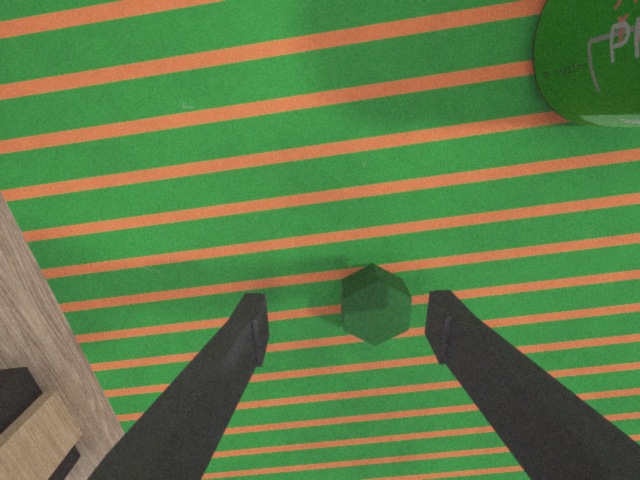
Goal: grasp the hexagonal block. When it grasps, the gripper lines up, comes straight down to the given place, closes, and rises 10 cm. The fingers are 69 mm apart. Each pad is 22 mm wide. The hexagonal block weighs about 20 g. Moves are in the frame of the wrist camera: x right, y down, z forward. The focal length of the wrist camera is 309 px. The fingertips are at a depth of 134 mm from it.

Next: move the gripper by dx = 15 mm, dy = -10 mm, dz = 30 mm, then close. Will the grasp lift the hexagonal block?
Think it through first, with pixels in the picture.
Open fingertips: [306, 283] and [435, 280]
Their height above the table: 11 mm
Way in: clear.
The fingers overlap it by 9 mm from their tips.
Width at the pads: 34 mm
Once gripped, the pads press on it head-on.
Weight: about 20 g
Center of mass: [373, 303], 12 mm horizontally from the middle of where it's gripped
The pads can hold that.
Answer: Yes
